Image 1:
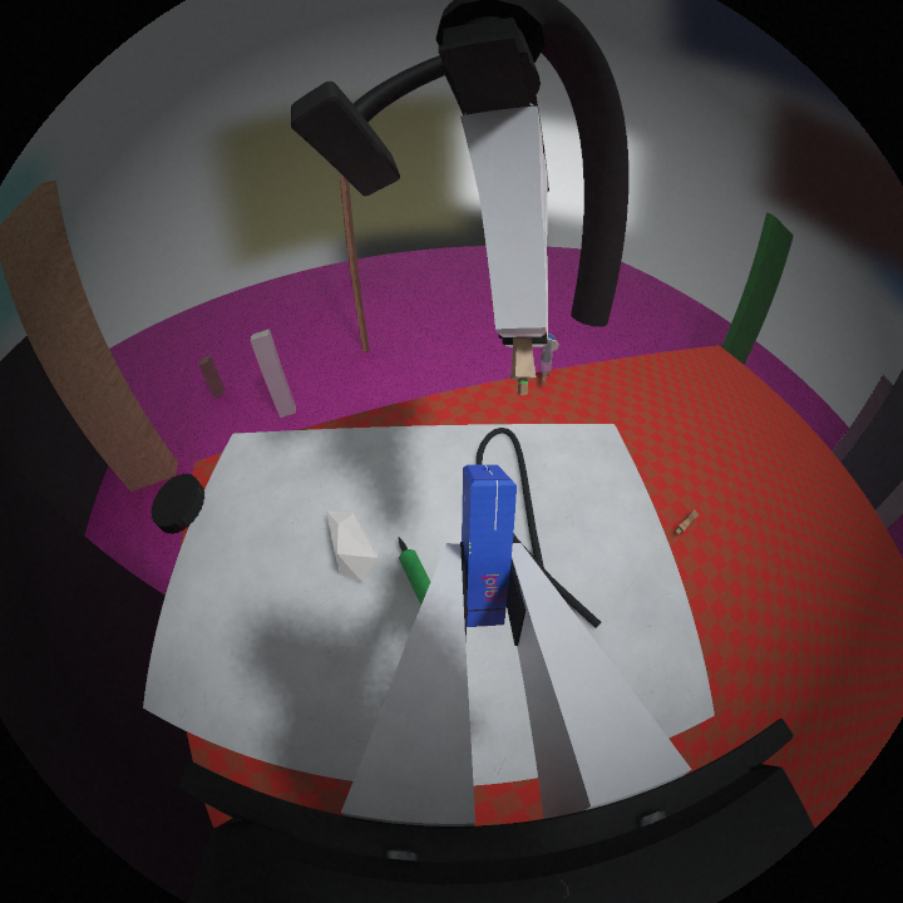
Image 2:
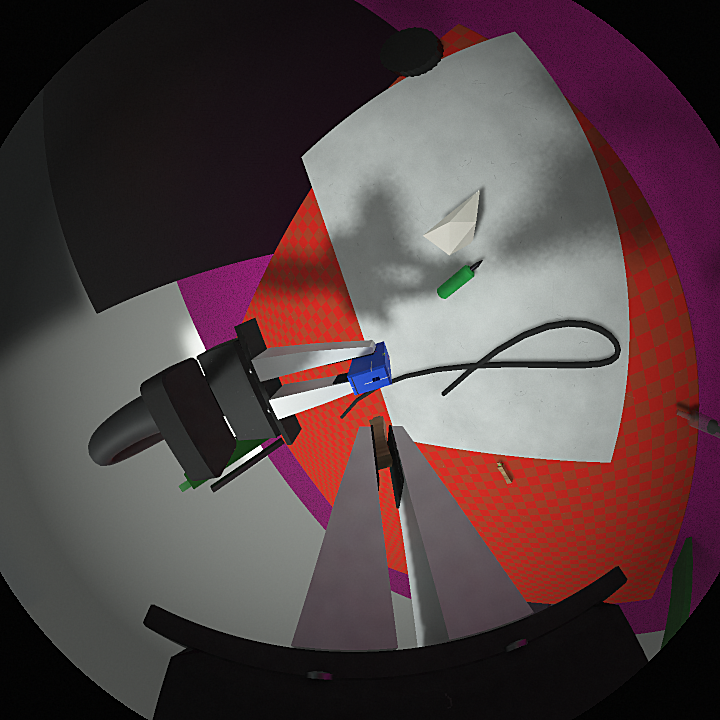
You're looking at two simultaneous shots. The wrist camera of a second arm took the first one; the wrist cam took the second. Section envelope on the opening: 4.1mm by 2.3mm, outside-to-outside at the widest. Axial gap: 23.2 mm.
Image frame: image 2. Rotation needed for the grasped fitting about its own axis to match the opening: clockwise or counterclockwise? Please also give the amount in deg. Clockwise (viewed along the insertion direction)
Unclear from this view: somewhere between 9° clockwise and 24° counterclockwise. I'd look again from closer, or from another side.
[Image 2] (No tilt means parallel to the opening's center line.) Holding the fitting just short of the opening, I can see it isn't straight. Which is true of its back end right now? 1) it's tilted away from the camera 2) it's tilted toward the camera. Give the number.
2
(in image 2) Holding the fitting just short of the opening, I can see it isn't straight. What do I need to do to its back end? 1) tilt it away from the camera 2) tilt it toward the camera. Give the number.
1
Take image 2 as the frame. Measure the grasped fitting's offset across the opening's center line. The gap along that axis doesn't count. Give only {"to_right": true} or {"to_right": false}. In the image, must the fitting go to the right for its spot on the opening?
{"to_right": false}
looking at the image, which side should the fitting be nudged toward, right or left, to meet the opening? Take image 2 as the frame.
left
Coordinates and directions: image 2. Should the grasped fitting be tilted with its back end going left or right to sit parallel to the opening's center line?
Left
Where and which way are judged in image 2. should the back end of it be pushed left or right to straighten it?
left
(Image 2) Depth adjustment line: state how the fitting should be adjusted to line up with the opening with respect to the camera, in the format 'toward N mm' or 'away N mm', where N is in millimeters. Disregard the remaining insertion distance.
toward 10.6 mm
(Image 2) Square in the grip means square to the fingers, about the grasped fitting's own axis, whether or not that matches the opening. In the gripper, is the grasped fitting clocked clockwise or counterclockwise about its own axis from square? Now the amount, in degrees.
Can't tell exactly from this view: probably between 1° counterclockwise and 35° counterclockwise. I'd look again from closer, or from another side.
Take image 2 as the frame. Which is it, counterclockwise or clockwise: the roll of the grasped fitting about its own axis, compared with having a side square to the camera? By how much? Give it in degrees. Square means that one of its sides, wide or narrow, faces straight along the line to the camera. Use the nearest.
Can't tell exactly from this view: somewhere between 9° clockwise and 27° counterclockwise. I'd look again from closer, or from another side.
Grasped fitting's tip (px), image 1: [522, 394]
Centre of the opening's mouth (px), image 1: [485, 469]
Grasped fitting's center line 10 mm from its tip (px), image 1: [522, 362]
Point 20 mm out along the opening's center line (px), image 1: [487, 404]
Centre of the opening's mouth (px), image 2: [376, 379]
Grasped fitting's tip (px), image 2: [377, 418]
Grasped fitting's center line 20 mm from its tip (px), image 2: [380, 442]
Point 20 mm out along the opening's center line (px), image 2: [375, 395]
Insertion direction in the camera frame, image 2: [0.07, -0.33, 0.94]
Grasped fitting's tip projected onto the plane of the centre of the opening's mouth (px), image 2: [377, 396]
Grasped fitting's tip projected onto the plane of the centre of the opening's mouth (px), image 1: [519, 470]
